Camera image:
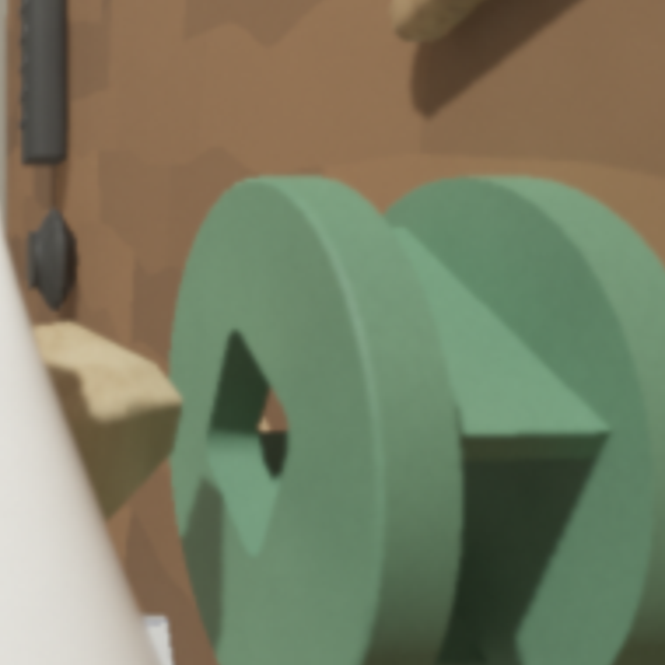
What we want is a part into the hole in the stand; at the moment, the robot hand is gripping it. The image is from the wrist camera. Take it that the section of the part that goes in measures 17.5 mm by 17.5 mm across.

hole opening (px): [242, 440]
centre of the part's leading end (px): [161, 408]
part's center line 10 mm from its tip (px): [82, 421]
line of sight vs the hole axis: 70 degrees
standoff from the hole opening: 8 mm
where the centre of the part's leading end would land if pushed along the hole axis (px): [228, 407]
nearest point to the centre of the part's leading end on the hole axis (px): [173, 441]

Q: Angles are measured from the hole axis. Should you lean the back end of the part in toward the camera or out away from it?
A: away

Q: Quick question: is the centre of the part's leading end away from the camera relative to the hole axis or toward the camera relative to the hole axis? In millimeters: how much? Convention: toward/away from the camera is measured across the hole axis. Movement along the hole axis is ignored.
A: away, 4 mm

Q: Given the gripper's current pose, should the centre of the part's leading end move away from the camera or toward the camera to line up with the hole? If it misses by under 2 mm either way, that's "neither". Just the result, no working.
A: toward

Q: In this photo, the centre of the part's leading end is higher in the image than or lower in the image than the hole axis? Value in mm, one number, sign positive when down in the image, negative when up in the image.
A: -4

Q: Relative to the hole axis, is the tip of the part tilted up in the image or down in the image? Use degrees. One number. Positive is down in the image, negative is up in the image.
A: -7

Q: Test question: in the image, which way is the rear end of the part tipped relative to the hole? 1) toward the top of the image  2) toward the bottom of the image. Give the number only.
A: 2
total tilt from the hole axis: 13 degrees
